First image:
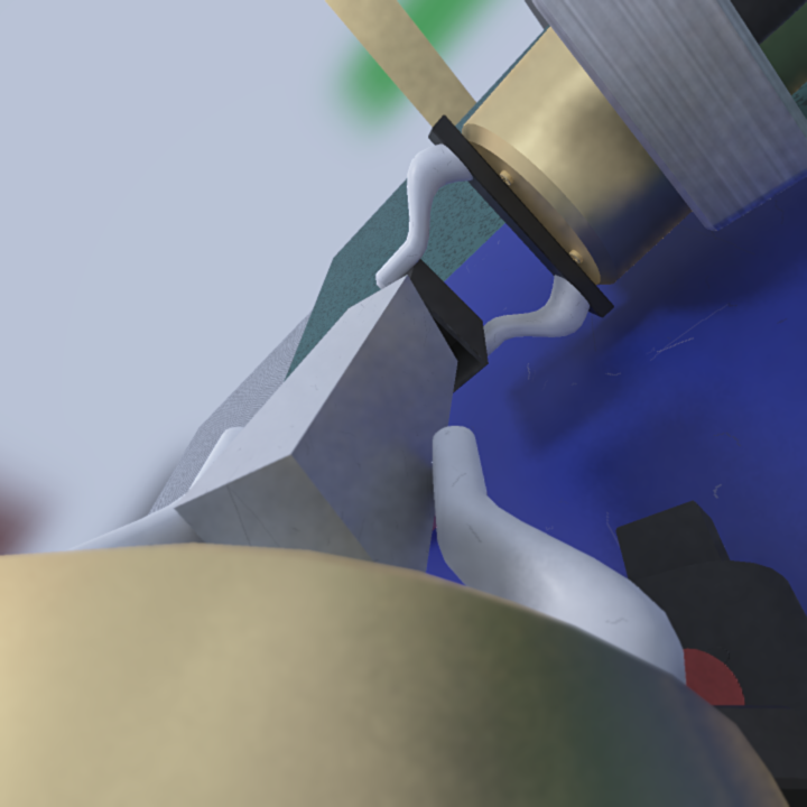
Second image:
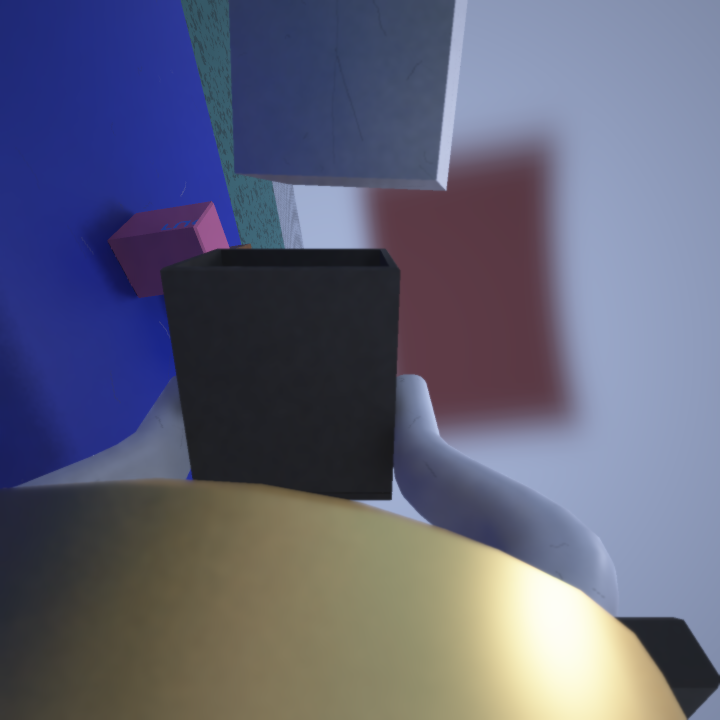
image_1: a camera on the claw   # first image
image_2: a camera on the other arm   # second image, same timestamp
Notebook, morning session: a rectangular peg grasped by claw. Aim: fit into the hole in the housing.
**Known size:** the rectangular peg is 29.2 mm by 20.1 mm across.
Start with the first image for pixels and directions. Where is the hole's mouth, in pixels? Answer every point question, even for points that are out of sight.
x=418, y=354
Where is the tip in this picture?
x=403, y=335
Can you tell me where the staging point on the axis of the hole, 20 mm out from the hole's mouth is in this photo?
x=413, y=381
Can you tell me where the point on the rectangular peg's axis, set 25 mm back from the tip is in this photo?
x=387, y=370
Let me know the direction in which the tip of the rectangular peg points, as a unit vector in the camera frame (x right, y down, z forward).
[0.17, -0.46, 0.87]
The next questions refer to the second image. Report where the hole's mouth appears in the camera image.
x=292, y=256
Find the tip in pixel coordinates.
x=349, y=182
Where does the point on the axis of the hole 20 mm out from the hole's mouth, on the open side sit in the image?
x=286, y=133
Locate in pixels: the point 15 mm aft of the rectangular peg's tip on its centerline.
x=354, y=74
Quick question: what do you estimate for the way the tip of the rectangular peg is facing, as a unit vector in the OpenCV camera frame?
[-0.05, 0.95, 0.31]
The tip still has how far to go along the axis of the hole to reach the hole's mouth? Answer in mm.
12.2 mm
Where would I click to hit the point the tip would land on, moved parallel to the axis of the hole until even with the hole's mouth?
x=349, y=260
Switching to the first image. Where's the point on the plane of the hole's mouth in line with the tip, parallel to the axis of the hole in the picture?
x=407, y=321
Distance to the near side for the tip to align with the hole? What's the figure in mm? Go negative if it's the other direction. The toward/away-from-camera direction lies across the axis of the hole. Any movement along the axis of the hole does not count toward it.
-10.2
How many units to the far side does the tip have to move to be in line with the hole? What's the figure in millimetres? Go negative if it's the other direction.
10.2
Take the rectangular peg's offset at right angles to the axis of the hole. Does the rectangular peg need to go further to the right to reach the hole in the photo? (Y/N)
Y
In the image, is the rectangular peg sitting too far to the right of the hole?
No
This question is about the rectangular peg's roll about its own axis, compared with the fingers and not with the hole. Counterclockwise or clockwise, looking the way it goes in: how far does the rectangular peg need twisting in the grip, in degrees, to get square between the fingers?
clockwise, 30 degrees
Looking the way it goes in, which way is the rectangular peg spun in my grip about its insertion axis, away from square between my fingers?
Counterclockwise
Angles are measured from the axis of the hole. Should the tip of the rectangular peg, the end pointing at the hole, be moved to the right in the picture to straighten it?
No
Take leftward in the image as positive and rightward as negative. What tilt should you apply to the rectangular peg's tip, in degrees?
3°
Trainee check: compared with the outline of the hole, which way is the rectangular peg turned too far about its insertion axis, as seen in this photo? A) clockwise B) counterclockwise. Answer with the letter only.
A
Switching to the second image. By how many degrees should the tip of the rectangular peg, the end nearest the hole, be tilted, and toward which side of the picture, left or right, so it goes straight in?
3° to the right
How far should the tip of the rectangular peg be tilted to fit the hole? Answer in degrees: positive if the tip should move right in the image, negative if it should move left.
+3°
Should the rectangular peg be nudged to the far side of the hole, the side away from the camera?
Yes
